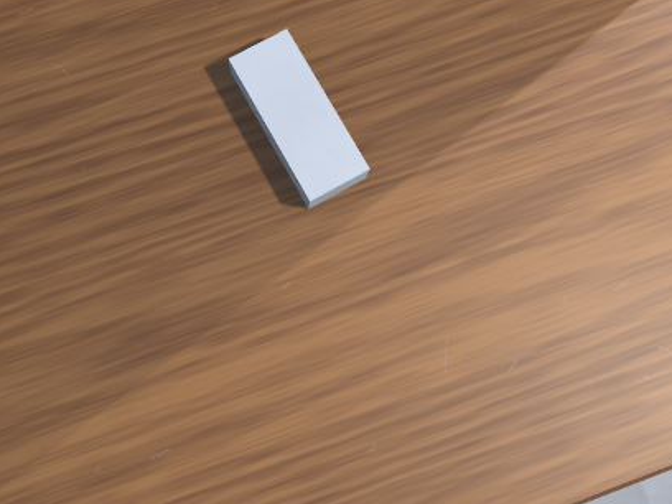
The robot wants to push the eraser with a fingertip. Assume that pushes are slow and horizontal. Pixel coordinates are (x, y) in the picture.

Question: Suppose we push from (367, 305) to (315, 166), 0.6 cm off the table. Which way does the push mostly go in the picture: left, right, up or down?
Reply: up

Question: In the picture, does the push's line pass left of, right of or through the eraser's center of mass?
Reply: Through it

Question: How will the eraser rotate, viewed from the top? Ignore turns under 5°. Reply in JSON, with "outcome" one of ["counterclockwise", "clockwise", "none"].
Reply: {"outcome": "none"}
